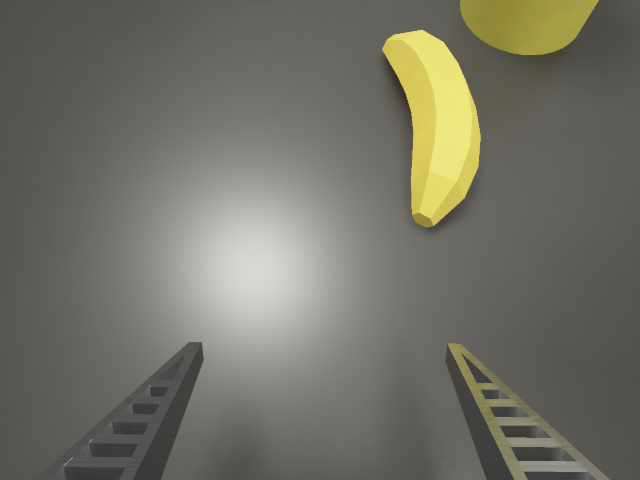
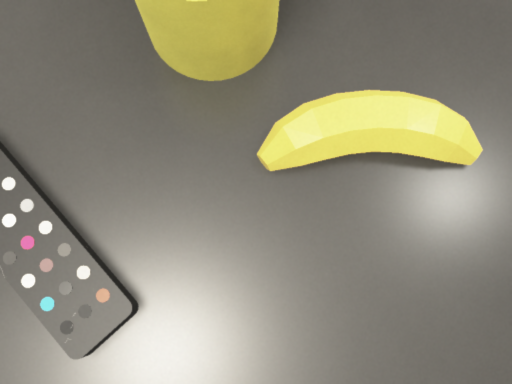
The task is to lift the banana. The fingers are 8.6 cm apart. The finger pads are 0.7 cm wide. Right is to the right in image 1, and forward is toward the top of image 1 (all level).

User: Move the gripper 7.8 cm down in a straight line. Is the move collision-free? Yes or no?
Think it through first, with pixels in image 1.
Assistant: Path of the gripper's tip: (324, 351) to (324, 379)
Height above the table: 5.3 cm to -2.5 cm
After 5.1 cm, a finger hits the table at (418, 379).
Answer: No
